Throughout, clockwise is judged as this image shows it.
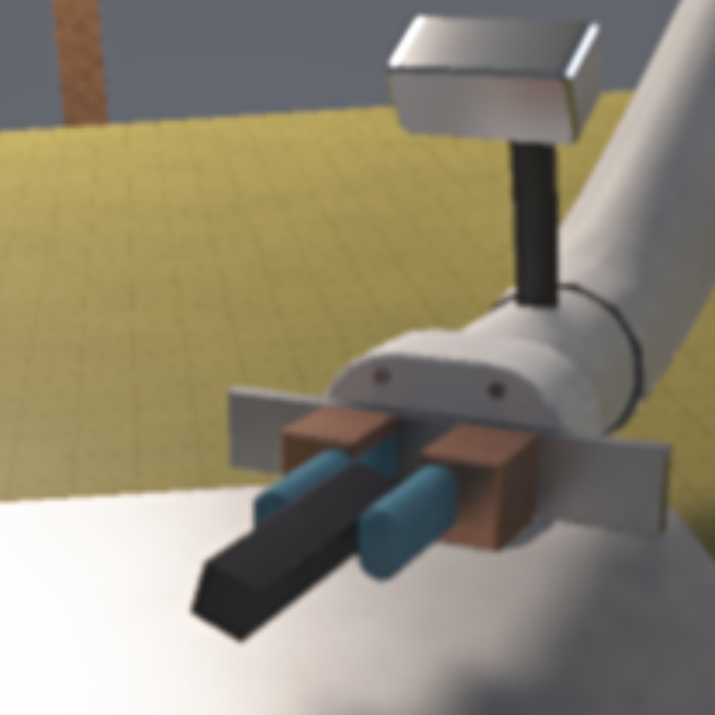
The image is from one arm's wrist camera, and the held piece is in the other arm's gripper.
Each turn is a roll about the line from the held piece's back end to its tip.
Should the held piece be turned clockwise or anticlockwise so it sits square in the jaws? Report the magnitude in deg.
19° anticlockwise

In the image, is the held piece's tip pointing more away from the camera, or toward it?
Toward

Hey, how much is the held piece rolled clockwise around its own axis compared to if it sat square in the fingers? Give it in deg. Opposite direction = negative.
19
